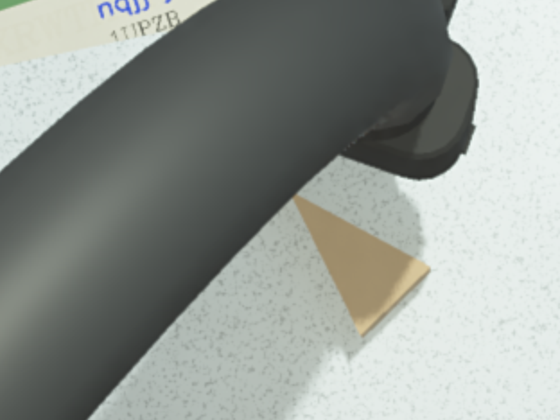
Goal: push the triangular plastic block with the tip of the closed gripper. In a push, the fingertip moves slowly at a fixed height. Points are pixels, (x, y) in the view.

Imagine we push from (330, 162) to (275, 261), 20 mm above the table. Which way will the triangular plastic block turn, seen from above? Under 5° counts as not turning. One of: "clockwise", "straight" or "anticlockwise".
anticlockwise
